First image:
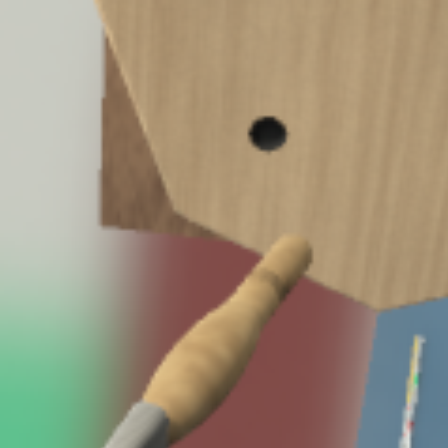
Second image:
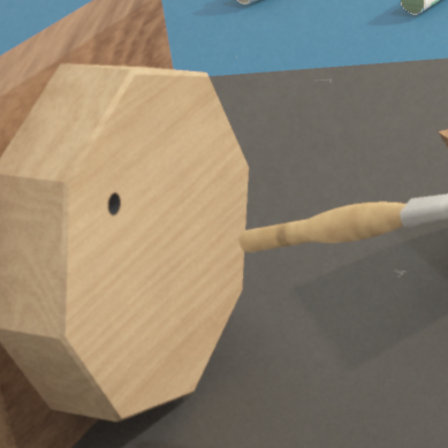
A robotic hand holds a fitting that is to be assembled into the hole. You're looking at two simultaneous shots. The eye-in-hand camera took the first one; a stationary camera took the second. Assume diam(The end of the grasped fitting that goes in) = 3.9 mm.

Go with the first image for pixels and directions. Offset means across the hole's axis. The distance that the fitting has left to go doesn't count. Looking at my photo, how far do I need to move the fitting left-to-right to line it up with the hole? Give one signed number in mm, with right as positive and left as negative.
-4.5 mm

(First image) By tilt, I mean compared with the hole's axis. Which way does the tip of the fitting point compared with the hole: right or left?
Right

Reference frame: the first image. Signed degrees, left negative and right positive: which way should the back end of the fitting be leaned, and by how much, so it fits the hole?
+17°

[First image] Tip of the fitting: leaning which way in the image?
Right
